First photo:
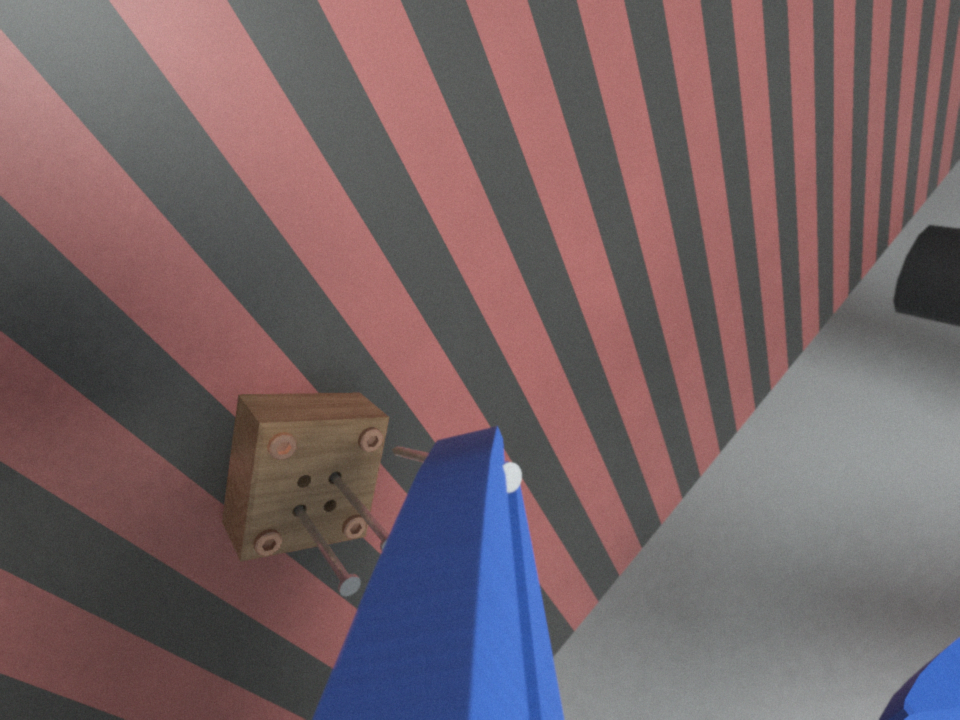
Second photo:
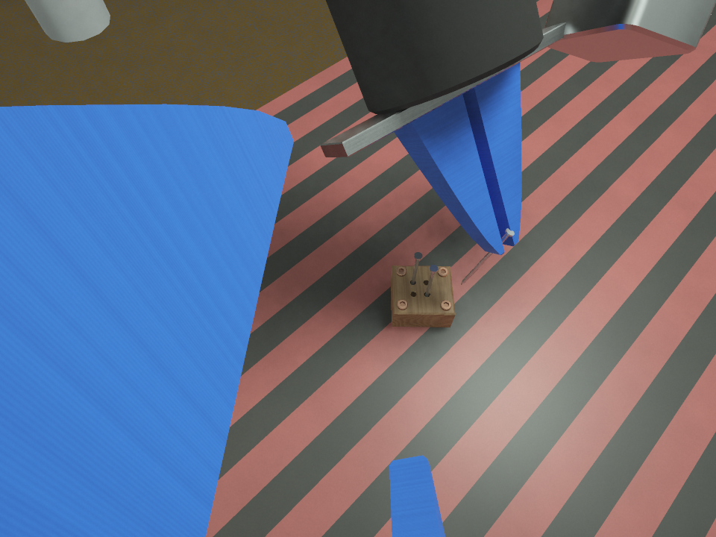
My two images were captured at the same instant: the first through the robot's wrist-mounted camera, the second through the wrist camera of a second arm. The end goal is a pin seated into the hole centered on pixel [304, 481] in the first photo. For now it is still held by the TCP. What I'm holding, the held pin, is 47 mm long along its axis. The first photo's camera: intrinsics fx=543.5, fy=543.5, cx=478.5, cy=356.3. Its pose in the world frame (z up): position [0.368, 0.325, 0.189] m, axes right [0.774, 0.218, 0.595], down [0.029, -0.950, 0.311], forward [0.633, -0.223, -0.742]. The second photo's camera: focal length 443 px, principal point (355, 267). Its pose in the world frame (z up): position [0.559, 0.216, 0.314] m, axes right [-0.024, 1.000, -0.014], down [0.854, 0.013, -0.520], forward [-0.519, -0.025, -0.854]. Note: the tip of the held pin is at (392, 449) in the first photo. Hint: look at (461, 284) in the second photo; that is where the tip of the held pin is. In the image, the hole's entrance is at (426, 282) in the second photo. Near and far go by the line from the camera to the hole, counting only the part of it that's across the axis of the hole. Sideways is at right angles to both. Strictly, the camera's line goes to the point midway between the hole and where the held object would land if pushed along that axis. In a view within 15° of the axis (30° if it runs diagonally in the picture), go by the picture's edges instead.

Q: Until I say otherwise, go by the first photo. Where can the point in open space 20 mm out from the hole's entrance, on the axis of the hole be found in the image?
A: (335, 524)

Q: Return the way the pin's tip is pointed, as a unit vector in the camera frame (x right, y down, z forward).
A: [-0.53, 0.05, 0.84]

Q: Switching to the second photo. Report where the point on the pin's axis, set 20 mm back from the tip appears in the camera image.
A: (480, 264)

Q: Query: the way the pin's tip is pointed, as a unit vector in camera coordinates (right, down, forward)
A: [-0.34, 0.58, 0.74]

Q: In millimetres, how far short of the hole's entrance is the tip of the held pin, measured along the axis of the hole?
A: 19 mm

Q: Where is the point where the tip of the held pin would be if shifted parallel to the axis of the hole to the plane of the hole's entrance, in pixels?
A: (455, 299)

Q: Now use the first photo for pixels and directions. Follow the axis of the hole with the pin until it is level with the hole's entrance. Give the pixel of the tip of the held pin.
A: (357, 417)

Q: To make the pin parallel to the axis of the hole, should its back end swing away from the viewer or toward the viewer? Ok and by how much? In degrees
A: 20 deg away

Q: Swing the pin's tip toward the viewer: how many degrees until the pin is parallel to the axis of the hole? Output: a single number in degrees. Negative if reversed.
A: 20

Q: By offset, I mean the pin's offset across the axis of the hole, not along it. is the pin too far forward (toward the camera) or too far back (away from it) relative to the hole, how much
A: too far forward, 4 mm
